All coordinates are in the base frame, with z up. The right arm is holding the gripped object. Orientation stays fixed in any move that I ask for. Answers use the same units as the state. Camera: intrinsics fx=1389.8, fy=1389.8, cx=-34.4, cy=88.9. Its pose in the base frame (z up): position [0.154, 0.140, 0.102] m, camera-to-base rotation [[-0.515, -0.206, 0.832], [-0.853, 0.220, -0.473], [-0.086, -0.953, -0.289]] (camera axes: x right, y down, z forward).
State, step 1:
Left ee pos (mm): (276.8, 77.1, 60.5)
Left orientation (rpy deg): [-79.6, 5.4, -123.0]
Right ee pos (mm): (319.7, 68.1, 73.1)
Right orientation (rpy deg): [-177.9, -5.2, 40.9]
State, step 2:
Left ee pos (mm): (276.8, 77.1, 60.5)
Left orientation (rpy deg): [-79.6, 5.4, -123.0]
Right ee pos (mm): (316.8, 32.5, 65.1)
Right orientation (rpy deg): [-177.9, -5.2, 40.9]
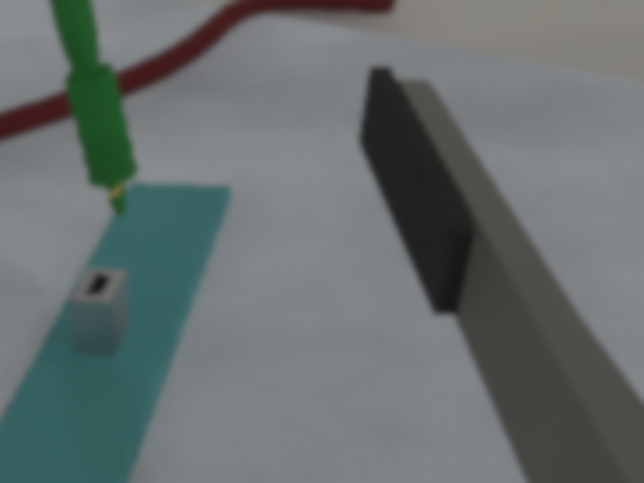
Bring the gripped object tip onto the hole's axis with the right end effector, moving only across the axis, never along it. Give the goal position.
(316.3, 38.1, 65.1)
